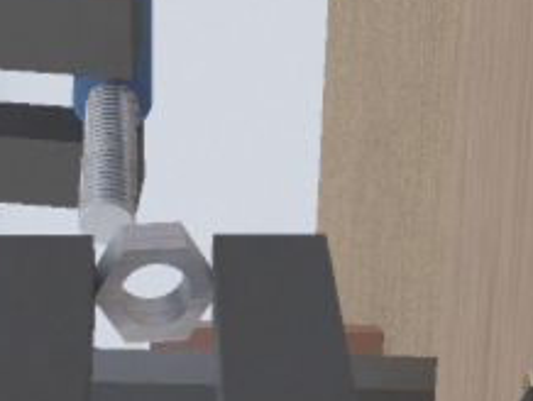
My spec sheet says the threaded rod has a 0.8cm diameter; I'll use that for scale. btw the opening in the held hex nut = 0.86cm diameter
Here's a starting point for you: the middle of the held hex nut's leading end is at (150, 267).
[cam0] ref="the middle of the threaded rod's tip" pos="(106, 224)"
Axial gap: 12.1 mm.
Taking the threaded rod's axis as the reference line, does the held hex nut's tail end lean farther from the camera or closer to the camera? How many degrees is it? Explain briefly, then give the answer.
If it were straight, the held hex nut would be seen about 43° from end-on
It's seen about 30° from end-on
Its tail end leans 43 - 30 = 13° closer to the camera, so its leading end points farther from the camera
Answer: 13° closer
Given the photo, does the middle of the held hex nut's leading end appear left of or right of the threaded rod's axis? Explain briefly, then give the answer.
Leading end at (150, 267), threaded rod at (106, 224)
Gap along the axis ≈ 12.1 mm
Pushed straight on, it lands at (150, 205)
Its miss has a component of 43.9 px right
Scale that way ≈ 7.5 px/mm
Offset = 43.9 / 7.5 = 5.9 mm
Answer: right
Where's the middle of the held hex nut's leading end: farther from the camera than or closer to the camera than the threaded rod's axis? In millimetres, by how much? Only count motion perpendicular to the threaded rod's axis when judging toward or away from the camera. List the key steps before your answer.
Leading end at (150, 267), threaded rod at (106, 224)
Gap along the axis ≈ 12.1 mm
Pushed straight on, it lands at (150, 205)
Its miss has a component of 20.2 px closer to the camera
Scale that way ≈ 5.74 px/mm
Offset = 20.2 / 5.74 = 3.5 mm
Answer: 3.5 mm closer
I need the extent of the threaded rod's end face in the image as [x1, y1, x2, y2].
[78, 202, 134, 246]
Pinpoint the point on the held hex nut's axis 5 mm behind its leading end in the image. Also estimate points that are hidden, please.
(154, 288)
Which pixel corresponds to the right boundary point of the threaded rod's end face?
(135, 225)
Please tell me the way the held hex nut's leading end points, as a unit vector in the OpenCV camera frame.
[-0.10, -0.40, 0.91]
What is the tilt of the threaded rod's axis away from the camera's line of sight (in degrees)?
41
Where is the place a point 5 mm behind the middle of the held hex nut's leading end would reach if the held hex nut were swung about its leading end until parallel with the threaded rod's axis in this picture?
(150, 296)
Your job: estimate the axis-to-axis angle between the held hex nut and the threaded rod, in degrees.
14
